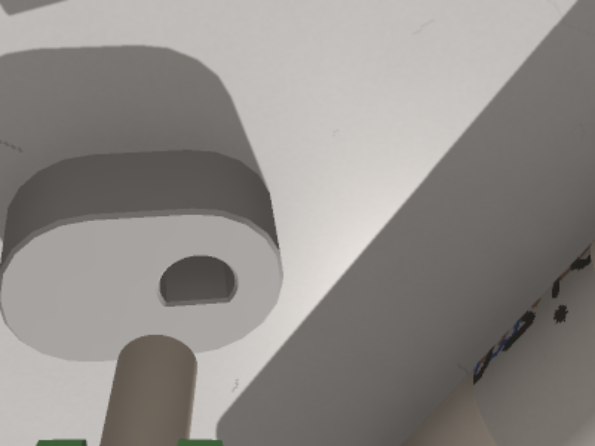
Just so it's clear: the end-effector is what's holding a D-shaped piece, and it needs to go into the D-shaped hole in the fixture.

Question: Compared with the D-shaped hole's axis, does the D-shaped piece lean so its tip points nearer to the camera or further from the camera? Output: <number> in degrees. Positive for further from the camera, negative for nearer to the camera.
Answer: 6
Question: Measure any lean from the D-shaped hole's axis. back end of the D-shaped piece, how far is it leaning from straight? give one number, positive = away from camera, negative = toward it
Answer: -6°
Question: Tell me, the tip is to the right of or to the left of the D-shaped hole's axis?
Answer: Left
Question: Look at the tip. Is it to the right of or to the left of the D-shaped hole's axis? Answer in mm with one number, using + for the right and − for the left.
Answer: -4.6
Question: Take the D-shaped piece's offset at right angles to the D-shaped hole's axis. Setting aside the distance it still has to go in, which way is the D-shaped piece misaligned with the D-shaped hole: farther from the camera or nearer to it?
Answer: Nearer
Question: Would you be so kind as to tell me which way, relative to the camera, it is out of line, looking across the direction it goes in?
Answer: Toward the camera
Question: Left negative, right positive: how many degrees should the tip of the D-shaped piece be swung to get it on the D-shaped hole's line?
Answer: -8°
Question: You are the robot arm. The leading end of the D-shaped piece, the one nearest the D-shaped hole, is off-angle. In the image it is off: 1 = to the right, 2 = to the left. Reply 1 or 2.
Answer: 1
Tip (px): (157, 366)
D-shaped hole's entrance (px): (197, 286)
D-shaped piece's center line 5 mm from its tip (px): (151, 405)
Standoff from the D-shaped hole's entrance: 11.1 mm
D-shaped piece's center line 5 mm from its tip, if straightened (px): (158, 409)
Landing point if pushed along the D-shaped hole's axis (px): (154, 283)
